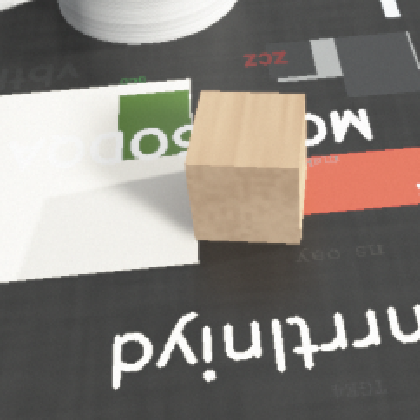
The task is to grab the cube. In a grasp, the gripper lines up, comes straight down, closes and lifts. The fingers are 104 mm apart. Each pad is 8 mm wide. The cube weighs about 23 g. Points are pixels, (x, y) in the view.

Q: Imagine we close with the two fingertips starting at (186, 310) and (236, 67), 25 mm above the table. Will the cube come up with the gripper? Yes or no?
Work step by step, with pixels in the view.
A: Way in: clear.
The fingers overlap it by 9 mm from their tips.
Width at the pads: 34 mm
Once gripped, the pads press on it head-on.
Weight: about 23 g
Center of mass: (250, 166), 9 mm horizontally from the middle of where it's gripped
The pads can hold that.
Answer: Yes
